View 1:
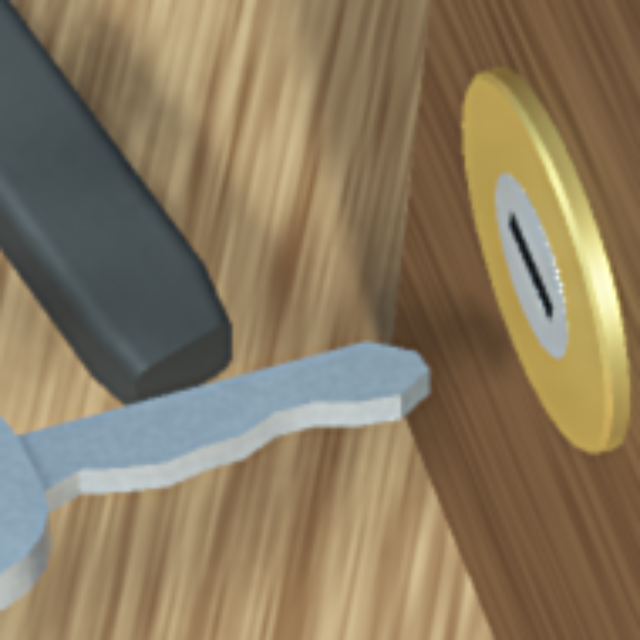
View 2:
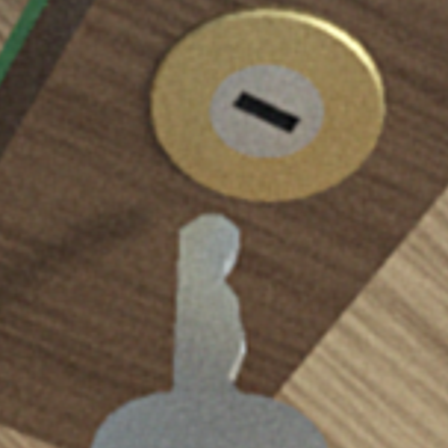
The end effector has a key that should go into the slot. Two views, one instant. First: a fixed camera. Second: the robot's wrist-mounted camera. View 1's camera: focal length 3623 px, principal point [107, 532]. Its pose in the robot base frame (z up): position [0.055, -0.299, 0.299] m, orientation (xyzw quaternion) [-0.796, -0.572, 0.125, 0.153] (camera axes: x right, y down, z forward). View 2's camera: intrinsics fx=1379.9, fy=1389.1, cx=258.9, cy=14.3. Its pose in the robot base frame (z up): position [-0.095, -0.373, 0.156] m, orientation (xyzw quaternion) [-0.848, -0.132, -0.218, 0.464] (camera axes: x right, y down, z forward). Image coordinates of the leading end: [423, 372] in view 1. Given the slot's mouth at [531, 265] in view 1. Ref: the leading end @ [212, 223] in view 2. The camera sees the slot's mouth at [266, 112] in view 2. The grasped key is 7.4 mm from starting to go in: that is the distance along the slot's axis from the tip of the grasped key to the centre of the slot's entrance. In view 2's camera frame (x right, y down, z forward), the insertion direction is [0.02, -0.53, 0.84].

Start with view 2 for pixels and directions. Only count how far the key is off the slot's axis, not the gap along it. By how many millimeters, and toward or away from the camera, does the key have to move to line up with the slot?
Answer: 11.3 mm toward the camera.

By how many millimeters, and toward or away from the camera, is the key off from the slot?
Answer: 11.3 mm away from the camera.

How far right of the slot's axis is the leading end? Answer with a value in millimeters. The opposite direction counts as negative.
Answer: -5.7

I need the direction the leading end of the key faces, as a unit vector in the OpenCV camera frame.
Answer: [-0.02, -0.46, 0.89]

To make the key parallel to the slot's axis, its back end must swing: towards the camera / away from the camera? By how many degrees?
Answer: 5 degrees away

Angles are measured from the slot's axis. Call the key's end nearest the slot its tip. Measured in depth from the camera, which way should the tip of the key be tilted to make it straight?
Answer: Toward the camera

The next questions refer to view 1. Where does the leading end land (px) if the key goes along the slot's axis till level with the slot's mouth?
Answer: [516, 343]

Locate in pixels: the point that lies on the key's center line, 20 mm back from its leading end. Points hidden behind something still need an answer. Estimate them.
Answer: [167, 441]

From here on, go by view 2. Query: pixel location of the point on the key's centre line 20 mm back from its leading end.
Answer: [211, 335]

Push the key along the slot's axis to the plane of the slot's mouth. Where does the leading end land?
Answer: [215, 183]

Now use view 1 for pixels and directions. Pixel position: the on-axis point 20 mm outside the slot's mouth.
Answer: [265, 348]

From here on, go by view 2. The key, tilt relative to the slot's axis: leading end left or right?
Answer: left

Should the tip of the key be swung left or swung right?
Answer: It should be swung right.

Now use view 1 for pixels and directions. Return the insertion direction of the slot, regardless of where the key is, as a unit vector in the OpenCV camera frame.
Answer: [0.95, -0.30, 0.10]

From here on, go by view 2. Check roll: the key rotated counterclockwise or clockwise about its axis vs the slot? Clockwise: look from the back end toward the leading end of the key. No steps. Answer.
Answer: counterclockwise

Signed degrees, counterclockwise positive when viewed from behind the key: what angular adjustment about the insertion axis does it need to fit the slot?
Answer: -26

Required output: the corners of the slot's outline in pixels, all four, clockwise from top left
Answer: [242, 89], [302, 118], [290, 134], [231, 106]

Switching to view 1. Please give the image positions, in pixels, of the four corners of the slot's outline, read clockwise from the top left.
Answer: [512, 208], [554, 306], [550, 323], [509, 226]

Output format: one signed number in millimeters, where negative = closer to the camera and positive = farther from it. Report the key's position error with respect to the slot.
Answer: 11.7
